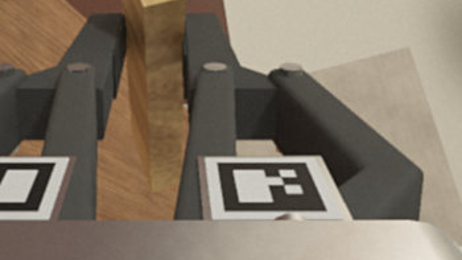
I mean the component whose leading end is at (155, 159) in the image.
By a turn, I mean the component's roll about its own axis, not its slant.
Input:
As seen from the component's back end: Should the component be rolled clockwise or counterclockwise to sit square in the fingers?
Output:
Clockwise
